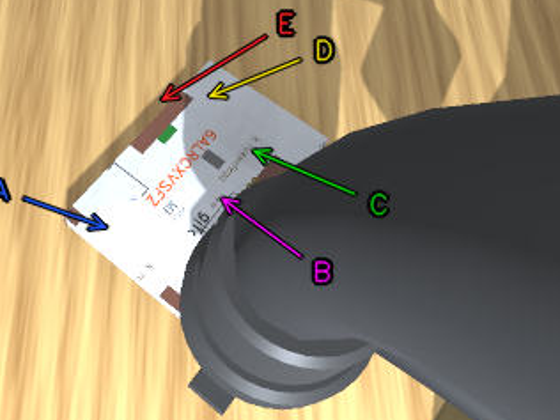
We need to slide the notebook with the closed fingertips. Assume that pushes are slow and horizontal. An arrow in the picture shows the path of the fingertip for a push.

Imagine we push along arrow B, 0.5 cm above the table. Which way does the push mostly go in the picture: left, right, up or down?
left

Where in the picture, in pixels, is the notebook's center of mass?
(198, 180)

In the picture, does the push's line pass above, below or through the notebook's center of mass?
Through it

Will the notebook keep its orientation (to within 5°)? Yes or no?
Yes
